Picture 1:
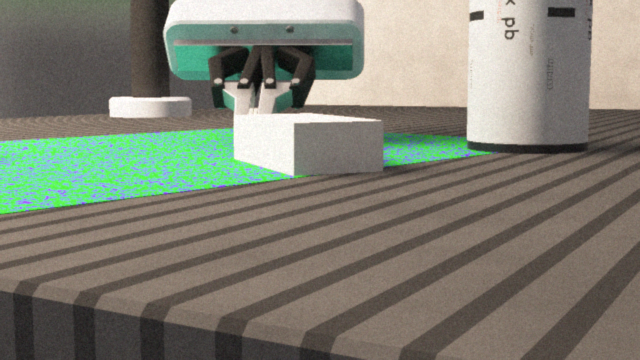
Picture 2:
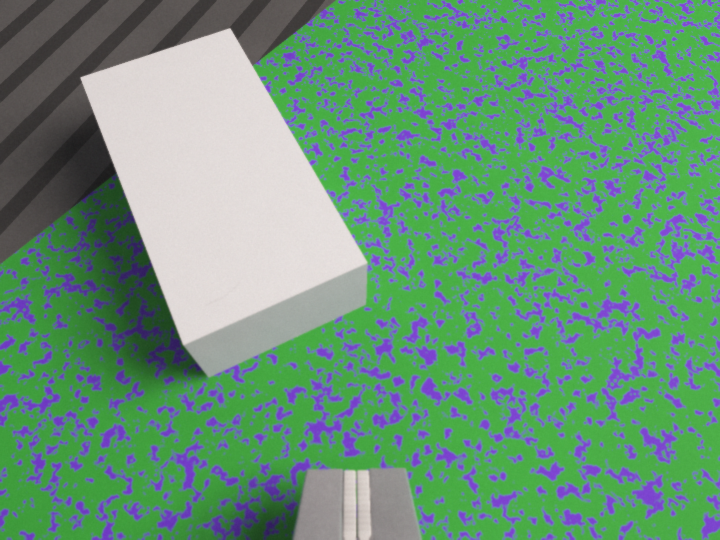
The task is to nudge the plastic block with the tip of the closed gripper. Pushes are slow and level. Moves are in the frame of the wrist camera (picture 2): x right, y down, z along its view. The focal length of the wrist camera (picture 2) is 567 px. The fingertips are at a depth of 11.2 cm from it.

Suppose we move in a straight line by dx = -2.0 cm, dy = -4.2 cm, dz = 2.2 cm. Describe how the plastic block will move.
It slides along with almost no turn.

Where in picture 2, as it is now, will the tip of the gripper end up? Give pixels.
(273, 277)

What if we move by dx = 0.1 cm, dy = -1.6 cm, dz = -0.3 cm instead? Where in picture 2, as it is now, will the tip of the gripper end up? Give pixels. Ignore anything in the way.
(360, 412)

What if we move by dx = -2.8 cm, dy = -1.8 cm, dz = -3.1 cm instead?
(158, 455)

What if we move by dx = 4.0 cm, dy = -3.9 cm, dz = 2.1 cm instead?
(526, 288)
